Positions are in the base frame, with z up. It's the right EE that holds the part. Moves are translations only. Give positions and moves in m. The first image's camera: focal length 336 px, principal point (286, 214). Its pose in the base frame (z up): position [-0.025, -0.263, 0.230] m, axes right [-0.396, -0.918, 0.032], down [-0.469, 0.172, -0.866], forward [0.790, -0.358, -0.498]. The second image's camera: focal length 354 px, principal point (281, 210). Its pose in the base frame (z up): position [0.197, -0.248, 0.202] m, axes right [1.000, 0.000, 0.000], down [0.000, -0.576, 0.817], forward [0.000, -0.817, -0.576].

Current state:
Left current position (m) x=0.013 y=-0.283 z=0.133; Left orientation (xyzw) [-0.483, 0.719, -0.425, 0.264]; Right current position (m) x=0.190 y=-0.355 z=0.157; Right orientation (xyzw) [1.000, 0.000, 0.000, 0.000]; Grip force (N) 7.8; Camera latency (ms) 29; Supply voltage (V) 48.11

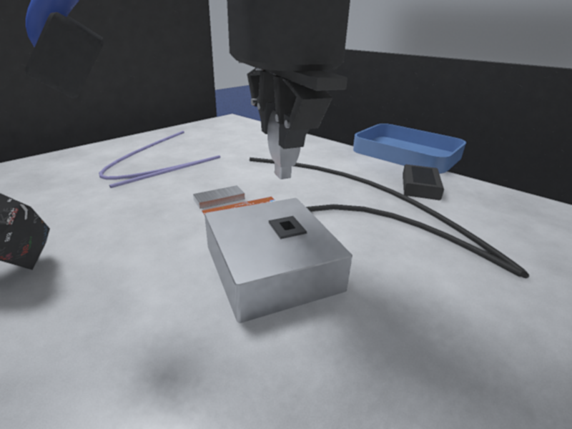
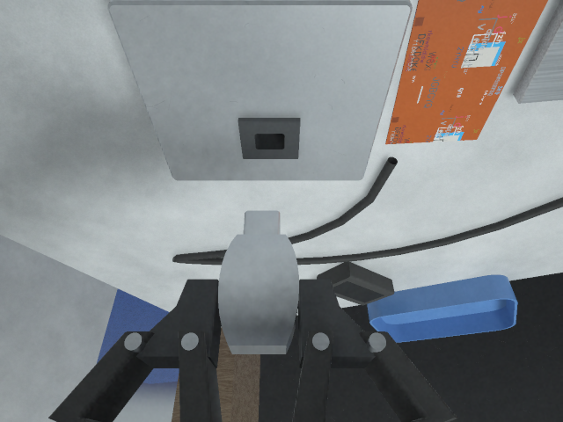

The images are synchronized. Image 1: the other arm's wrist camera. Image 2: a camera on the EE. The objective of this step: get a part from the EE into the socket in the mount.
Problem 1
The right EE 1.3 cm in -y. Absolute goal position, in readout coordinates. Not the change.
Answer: x=0.190 y=-0.368 z=0.157
